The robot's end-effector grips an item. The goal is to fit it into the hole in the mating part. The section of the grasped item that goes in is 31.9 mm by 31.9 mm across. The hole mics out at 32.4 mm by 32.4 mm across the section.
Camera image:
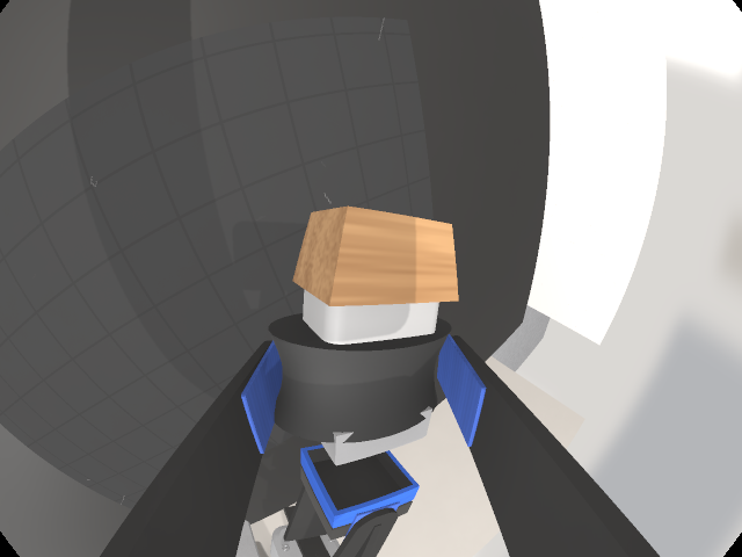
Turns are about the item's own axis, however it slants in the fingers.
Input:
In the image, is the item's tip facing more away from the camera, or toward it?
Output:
away
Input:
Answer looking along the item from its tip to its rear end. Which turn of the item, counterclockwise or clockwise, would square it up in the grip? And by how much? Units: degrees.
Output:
counterclockwise, 27 degrees
